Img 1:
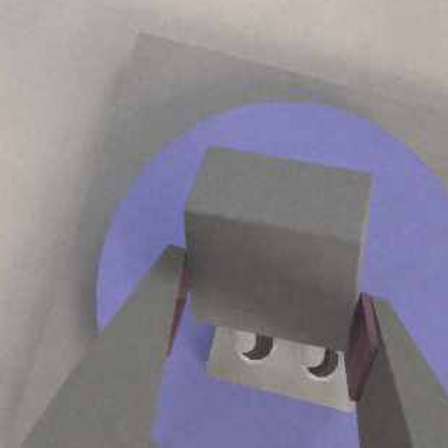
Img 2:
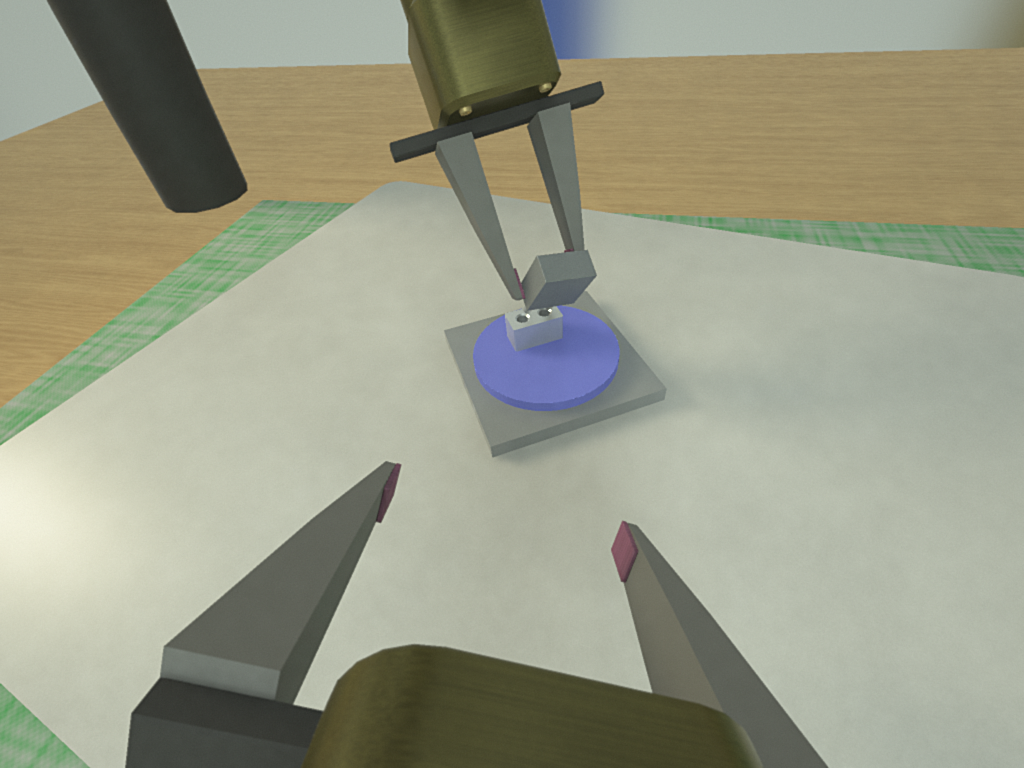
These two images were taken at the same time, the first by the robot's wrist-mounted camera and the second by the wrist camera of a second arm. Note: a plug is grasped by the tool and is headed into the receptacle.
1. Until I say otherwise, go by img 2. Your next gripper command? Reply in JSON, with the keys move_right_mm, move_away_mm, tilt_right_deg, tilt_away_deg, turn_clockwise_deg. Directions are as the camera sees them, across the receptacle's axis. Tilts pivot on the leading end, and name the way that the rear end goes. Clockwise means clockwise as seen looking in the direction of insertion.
{"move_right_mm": -2.4, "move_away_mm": -0.9, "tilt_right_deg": -19, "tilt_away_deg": 27, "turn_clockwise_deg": 0}
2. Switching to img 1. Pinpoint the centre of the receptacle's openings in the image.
[289, 350]
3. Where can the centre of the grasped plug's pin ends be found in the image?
[276, 347]
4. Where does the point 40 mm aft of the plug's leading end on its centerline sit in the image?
[280, 196]
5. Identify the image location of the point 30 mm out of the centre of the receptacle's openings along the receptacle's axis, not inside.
[305, 356]
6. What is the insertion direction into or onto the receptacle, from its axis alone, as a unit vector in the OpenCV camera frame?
[-0.08, 0.29, 0.95]
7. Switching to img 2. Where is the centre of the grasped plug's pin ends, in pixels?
[537, 307]
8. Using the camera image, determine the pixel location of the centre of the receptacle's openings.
[533, 314]
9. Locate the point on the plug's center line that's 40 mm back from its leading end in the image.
[566, 266]
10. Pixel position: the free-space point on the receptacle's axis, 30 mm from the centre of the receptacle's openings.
[530, 264]
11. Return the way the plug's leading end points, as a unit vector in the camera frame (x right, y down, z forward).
[-0.28, 0.32, 0.91]
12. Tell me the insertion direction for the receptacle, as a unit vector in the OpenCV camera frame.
[0.07, 0.71, 0.70]
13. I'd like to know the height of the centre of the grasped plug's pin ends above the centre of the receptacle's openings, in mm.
4 mm
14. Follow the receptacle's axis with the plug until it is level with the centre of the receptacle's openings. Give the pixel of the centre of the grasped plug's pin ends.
[538, 313]
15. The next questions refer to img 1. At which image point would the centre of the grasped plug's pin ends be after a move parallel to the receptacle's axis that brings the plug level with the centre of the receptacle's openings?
[274, 347]
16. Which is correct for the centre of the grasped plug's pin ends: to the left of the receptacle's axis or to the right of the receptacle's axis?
left
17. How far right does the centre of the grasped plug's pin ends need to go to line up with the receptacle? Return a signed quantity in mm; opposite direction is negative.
+3
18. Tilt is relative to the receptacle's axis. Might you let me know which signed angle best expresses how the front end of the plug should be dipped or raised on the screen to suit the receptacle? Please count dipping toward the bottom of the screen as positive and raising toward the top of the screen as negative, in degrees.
-33°
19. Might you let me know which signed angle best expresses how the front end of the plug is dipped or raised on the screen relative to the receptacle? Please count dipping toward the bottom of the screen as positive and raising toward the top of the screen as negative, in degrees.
+33°
